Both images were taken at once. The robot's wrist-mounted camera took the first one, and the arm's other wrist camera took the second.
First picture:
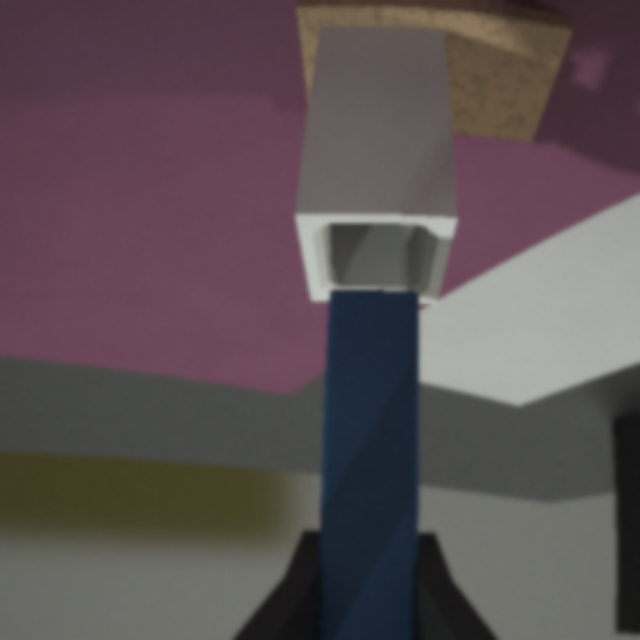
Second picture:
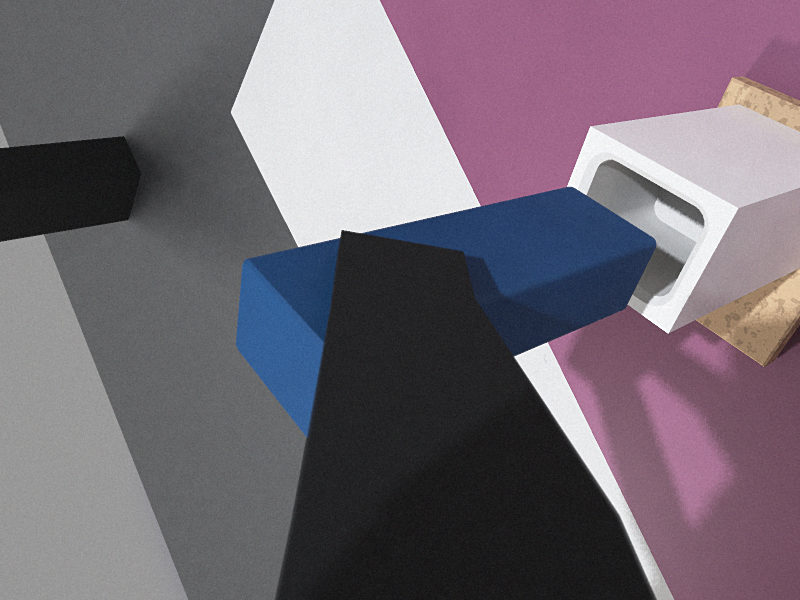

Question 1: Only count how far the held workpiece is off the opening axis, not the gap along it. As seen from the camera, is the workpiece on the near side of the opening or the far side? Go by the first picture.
near

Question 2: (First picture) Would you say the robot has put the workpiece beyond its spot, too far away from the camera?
No

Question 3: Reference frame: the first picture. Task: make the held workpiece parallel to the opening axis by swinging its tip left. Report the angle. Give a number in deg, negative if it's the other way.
0

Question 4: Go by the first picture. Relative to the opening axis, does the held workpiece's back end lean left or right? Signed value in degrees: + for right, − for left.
0
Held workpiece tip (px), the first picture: x=373, y=315
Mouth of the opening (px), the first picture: x=375, y=263
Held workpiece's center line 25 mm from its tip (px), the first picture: x=371, y=410
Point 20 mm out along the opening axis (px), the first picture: x=373, y=329
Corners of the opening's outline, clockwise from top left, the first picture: x=320, y=227, x=431, y=229, x=420, y=294, x=328, y=292
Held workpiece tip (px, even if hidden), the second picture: x=596, y=247
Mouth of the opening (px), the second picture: x=628, y=229
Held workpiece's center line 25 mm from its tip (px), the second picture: x=527, y=269
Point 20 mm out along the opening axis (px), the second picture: x=581, y=244
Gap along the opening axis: 17.2 mm
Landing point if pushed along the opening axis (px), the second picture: x=637, y=234
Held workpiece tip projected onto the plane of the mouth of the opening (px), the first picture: x=375, y=257

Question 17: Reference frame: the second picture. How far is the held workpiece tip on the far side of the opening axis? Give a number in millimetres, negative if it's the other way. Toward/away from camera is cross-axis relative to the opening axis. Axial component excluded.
-1.8

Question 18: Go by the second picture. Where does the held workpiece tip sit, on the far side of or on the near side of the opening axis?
Near side
